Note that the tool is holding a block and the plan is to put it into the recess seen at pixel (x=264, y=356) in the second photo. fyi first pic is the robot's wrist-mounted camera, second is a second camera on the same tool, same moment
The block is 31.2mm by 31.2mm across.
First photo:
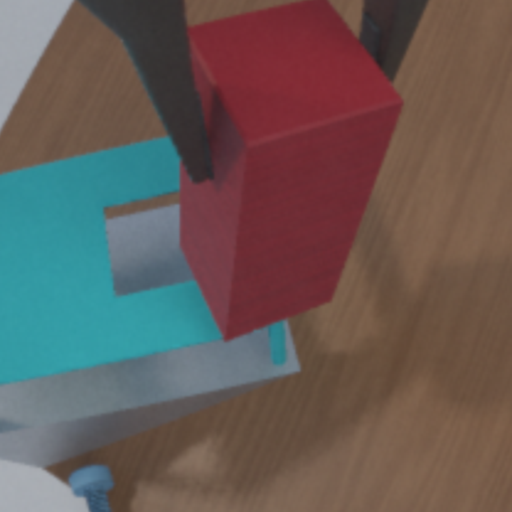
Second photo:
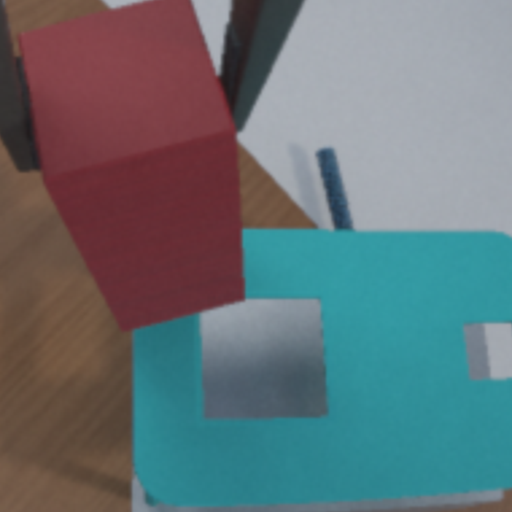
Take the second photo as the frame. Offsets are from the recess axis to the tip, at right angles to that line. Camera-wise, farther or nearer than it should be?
Farther

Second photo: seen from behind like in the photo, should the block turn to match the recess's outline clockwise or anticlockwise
clockwise

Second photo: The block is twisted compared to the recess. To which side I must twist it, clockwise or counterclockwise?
Clockwise

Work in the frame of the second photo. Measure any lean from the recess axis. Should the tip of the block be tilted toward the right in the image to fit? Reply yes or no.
no

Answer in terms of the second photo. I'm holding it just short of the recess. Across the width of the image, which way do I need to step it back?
To the right.

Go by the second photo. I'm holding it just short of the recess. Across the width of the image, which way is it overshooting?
To the left.

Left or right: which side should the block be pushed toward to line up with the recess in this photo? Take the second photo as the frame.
right
